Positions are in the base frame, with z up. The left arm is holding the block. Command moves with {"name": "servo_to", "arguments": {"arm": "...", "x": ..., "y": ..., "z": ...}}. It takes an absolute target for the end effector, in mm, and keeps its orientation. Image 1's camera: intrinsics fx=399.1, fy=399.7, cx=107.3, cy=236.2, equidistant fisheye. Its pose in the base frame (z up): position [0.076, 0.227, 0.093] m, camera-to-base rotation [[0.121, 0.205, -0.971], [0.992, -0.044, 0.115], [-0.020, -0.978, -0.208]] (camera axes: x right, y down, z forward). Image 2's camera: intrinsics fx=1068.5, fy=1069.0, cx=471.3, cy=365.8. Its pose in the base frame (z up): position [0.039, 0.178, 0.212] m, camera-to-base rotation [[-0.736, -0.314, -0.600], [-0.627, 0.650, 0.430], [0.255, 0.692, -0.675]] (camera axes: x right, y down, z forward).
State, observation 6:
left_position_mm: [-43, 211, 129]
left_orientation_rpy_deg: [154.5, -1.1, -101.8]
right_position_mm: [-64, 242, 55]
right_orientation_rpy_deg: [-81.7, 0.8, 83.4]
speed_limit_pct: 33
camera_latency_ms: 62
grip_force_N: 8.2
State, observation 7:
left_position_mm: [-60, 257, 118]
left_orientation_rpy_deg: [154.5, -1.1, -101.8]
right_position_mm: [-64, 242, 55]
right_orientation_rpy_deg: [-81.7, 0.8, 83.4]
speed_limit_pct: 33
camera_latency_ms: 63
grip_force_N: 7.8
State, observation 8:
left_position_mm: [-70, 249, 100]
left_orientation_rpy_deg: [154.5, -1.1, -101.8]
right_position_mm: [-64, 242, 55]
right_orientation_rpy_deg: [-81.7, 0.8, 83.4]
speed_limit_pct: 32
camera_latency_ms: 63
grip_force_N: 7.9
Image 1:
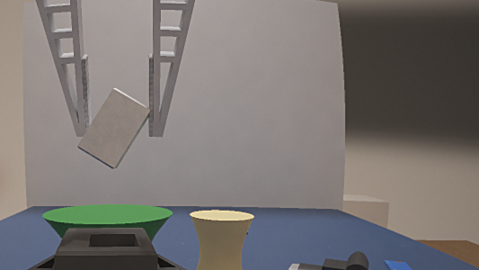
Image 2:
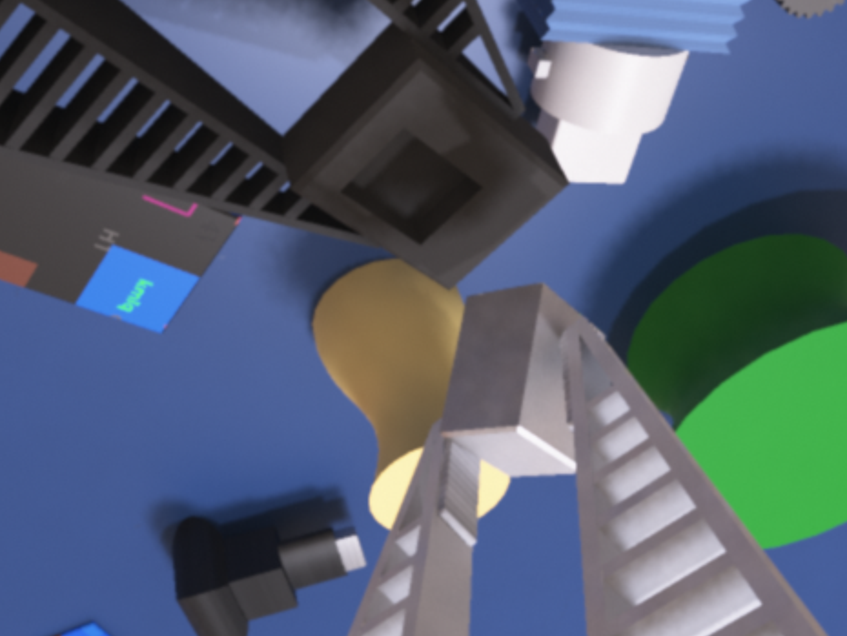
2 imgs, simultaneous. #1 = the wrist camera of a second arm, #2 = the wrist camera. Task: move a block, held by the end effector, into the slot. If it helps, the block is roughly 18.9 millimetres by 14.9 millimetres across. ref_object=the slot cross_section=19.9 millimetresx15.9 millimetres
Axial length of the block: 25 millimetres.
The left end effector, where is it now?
[-70, 249, 100]
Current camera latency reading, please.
63 ms
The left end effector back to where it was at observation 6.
{"name": "servo_to", "arguments": {"arm": "left", "x": -43, "y": 211, "z": 129}}
